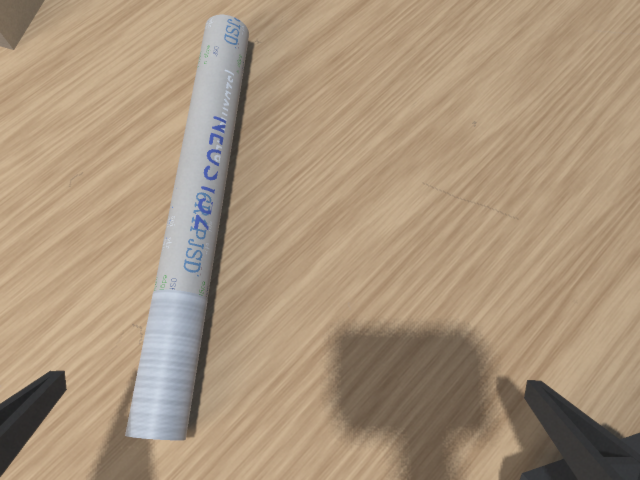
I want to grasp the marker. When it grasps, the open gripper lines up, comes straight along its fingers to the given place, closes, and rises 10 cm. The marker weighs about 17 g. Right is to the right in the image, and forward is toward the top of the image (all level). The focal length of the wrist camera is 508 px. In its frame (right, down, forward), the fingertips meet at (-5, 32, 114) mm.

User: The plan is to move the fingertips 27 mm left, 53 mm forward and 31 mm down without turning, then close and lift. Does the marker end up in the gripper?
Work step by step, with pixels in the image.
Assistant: Open fingertips: (47, 208) and (377, 218)
Their height above the table: 12 mm
Way in: clear.
The fingers overlap it by 7 mm from their tips.
Width at the pads: 14 mm
Once gripped, the pads press on it about 20° from head-on.
Weight: about 17 g
Center of mass: (196, 206)
The pads can hold that.
Answer: Yes
